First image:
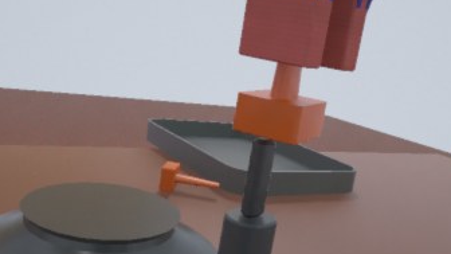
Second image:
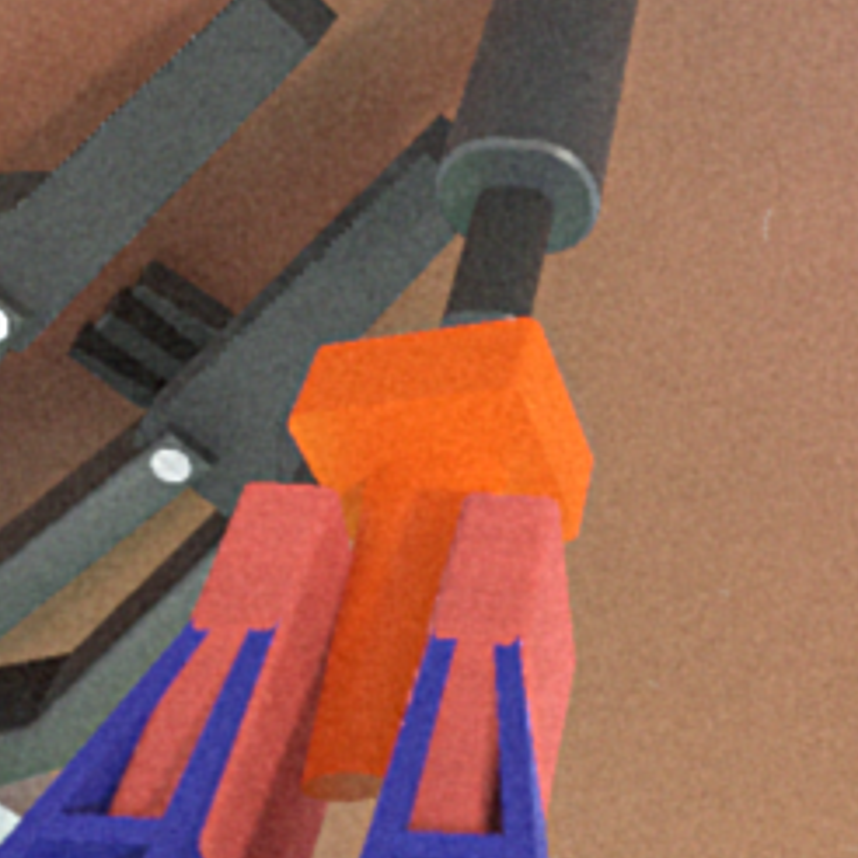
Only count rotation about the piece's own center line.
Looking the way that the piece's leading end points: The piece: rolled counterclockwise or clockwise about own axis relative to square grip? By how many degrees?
counterclockwise, 13°
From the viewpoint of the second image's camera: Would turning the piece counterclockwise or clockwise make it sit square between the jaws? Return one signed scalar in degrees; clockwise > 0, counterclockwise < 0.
13
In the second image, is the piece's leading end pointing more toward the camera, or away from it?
away
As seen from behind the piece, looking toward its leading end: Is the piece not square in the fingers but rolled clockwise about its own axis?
no
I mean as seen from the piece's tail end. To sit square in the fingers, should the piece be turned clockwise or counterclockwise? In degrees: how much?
clockwise, 13°
